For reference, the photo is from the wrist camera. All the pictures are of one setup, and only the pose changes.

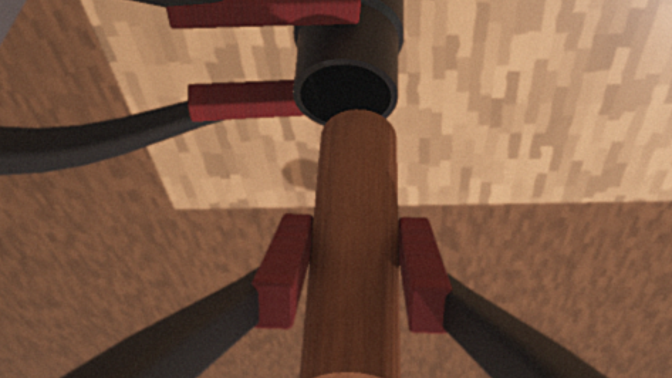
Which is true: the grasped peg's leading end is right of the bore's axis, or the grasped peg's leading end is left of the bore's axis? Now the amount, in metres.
right, 0.0037 m
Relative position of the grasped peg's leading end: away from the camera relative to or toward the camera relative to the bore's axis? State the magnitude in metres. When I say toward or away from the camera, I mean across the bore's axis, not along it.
away, 0.0060 m
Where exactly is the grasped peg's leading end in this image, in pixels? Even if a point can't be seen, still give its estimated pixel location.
x=358, y=139
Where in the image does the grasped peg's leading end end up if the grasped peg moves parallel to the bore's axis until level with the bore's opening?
x=359, y=113

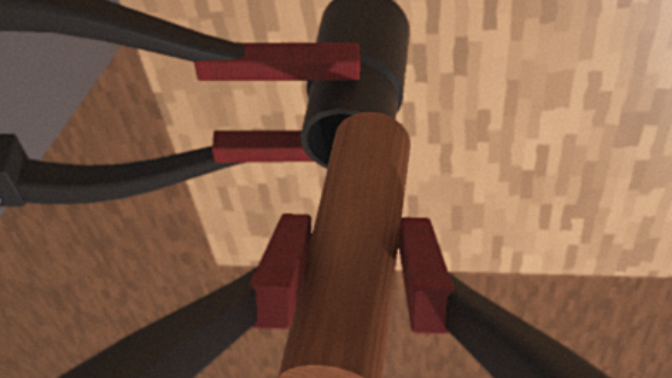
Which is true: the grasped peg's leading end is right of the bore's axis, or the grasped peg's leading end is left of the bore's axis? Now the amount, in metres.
right, 0.0069 m
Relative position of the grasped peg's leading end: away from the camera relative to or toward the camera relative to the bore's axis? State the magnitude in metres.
toward, 0.0152 m
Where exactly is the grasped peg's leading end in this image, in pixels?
x=372, y=142
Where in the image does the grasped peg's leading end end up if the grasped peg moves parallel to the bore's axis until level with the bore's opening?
x=377, y=107

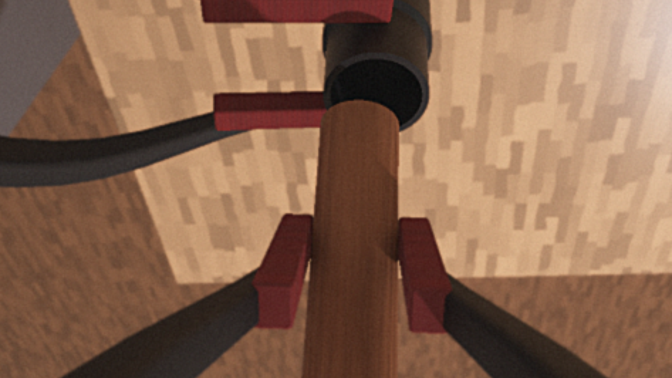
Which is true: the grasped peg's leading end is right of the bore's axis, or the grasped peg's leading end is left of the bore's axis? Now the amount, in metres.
left, 0.0039 m
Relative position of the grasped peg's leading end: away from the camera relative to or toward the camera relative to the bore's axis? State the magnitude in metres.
away, 0.0039 m
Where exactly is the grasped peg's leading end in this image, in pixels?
x=359, y=126
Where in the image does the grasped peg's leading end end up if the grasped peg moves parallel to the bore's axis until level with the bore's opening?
x=360, y=108

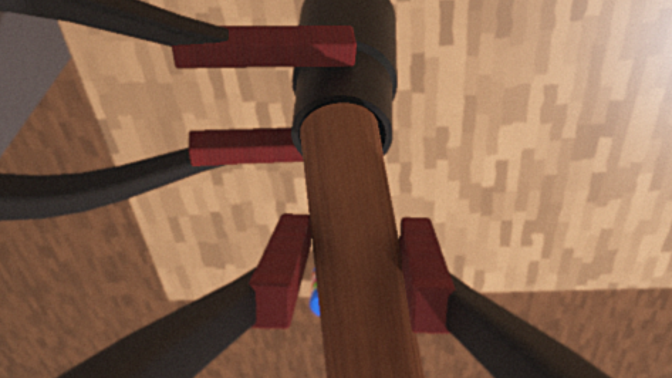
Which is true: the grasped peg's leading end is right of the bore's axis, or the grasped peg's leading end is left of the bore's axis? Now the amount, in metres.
left, 0.0008 m
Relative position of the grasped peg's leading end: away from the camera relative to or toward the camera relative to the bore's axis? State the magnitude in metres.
toward, 0.0056 m
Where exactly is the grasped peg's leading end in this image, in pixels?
x=339, y=130
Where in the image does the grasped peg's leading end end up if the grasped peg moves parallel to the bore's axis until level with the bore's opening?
x=339, y=119

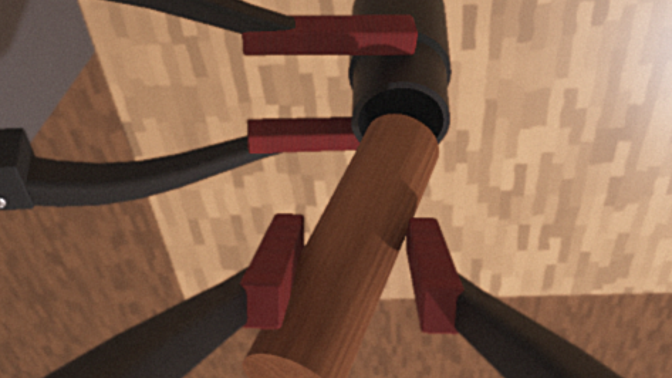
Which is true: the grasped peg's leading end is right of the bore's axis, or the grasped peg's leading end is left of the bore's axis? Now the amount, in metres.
right, 0.0002 m
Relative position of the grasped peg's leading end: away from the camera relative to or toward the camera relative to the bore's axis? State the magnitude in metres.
toward, 0.0026 m
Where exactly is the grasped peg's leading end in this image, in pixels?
x=402, y=145
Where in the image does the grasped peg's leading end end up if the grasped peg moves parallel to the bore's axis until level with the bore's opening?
x=401, y=115

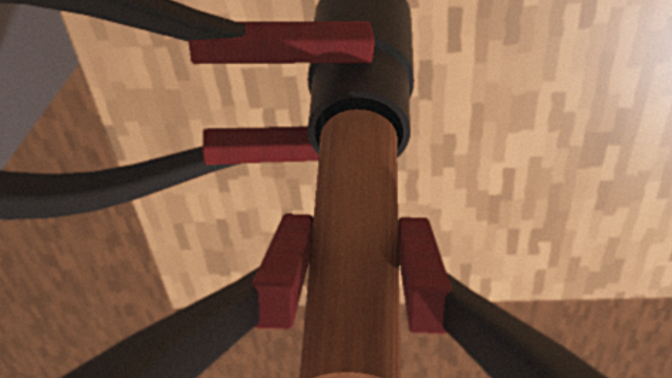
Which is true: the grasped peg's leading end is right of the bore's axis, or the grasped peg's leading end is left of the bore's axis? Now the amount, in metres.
0.0000 m
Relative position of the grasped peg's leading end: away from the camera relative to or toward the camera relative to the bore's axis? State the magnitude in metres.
0.0000 m
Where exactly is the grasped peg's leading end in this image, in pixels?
x=358, y=139
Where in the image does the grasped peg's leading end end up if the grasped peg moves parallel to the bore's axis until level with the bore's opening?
x=359, y=133

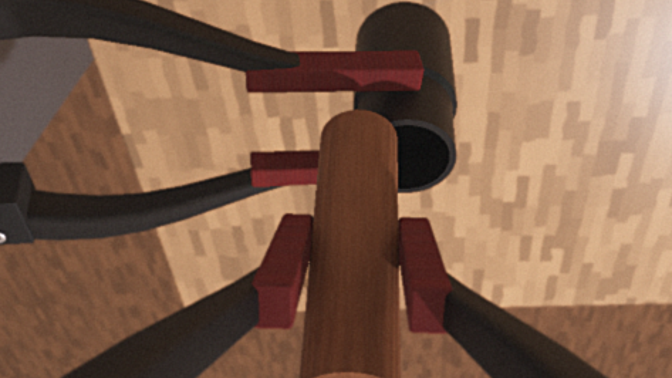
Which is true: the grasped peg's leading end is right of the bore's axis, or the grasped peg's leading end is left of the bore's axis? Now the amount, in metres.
left, 0.0122 m
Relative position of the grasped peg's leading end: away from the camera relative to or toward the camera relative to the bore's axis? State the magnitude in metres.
toward, 0.0075 m
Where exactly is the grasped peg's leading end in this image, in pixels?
x=358, y=139
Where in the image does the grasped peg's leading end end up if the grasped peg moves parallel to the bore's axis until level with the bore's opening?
x=358, y=137

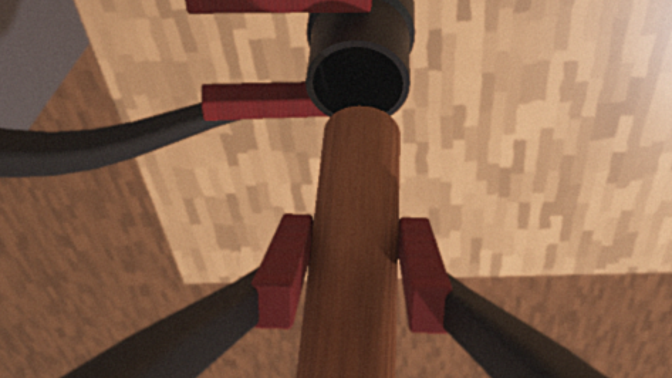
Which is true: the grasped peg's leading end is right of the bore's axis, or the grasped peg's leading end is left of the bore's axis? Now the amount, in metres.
right, 0.0017 m
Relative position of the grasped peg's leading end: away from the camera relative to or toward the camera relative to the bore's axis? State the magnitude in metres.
away, 0.0068 m
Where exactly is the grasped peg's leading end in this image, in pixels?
x=362, y=135
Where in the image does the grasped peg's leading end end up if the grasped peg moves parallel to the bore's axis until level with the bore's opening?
x=363, y=106
